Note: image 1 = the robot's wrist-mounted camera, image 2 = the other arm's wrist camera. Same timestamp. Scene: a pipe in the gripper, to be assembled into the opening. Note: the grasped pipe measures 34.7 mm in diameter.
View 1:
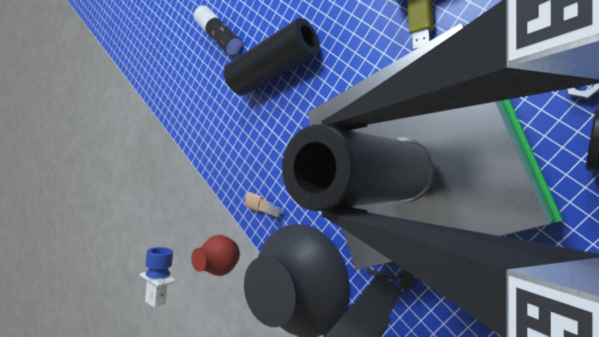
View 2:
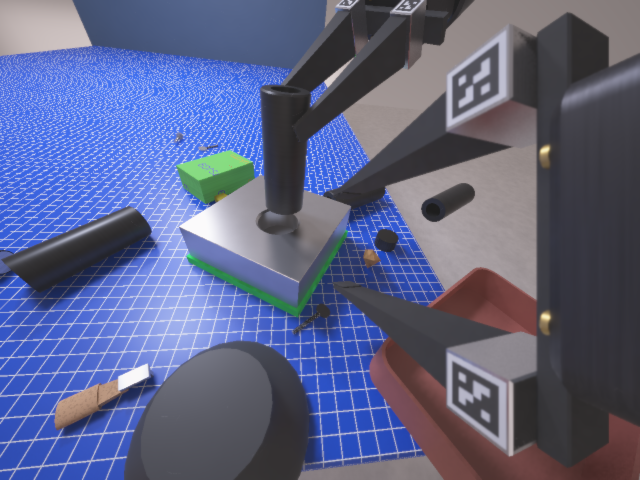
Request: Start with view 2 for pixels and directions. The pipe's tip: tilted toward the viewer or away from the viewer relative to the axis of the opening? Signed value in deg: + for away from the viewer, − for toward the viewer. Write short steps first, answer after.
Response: If it were straight, the pipe would be seen about 56° from end-on
It's seen about 57° from end-on
Its back end leans 57 - 56 = 1° away from the viewer, so its tip points toward the viewer
So: -1

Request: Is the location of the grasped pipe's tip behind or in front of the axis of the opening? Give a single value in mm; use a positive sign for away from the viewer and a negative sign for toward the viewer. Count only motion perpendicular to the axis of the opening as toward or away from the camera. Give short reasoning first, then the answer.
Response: View 2: tip at (284, 204), opening at (278, 220)
View 1: tip at (401, 170), opening at (400, 170)
Let g be the gap along the axis, d the offset away from view 2's camera, and s the offset to the right in view 2
s ≈ 5.7 mm
In view 2 it looks 15.0 mm out along the axis: 0.78 g + 0.62 d - 0.01 s = 15.0
In view 1 it looks -0.6 mm out along the axis: 0.39 g - 0.55 d - 0.74 s = -0.6
Solving: g = 15.7 mm, d = 4.5 mm
So: 4.5
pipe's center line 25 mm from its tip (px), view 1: (383, 169)
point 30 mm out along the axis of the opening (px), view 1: (379, 170)
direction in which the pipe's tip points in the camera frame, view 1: [0.60, 0.02, 0.80]
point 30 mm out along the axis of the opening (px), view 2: (277, 193)
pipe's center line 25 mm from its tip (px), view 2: (284, 179)
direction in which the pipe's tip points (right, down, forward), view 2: [-0.12, 0.74, 0.66]
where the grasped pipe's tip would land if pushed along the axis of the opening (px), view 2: (284, 217)
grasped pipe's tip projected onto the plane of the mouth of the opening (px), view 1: (411, 170)

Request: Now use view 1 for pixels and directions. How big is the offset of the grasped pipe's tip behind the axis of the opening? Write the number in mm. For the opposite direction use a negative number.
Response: -7.2
